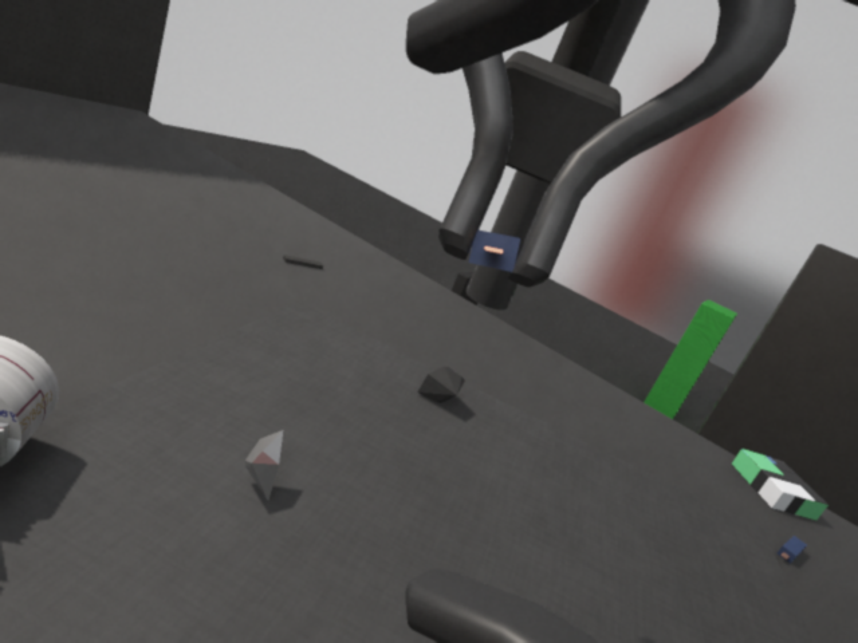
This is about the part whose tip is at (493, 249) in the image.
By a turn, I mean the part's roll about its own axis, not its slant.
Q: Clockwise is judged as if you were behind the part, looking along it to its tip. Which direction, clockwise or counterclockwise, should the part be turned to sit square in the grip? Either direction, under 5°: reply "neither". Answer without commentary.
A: Counterclockwise
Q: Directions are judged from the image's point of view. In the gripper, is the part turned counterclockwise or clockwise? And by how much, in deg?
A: Counterclockwise, 11°
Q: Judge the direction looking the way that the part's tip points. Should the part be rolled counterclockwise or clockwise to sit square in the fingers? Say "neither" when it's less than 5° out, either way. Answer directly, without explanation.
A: Counterclockwise
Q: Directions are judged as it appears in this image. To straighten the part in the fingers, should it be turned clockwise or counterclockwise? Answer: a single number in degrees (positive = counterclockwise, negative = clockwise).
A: -11
